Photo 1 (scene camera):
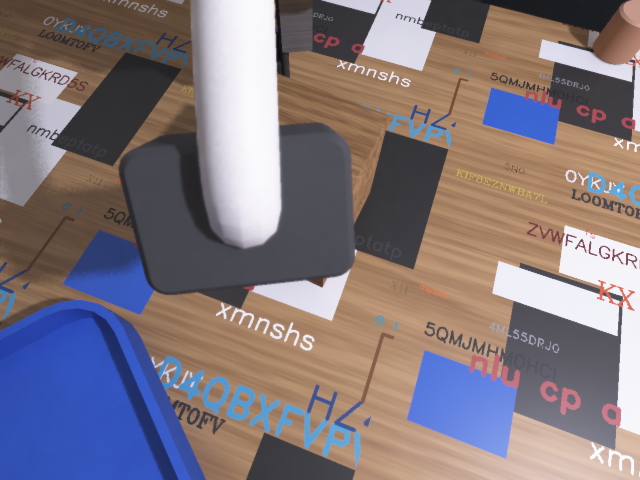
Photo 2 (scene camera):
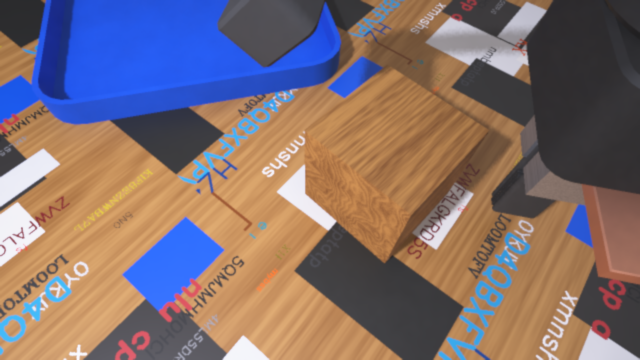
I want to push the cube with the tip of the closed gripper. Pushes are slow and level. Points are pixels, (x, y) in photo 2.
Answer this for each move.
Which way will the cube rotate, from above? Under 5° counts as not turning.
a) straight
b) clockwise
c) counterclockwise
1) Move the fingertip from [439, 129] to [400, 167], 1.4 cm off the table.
a
